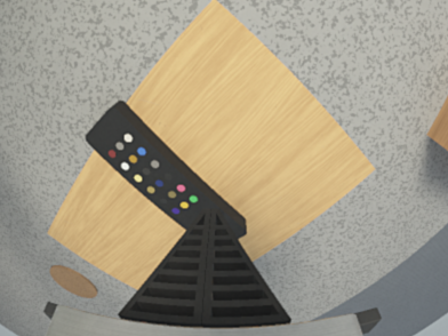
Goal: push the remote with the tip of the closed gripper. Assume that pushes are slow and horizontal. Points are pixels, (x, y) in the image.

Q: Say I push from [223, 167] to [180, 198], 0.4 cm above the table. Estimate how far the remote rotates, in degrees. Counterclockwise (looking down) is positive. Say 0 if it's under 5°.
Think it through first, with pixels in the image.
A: In the image, it goes mostly left.
The center of mass is at [170, 185].
The push's line passes below the center of mass.
Pushing left, below the center of mass, turns it clockwise.
Answer: -24
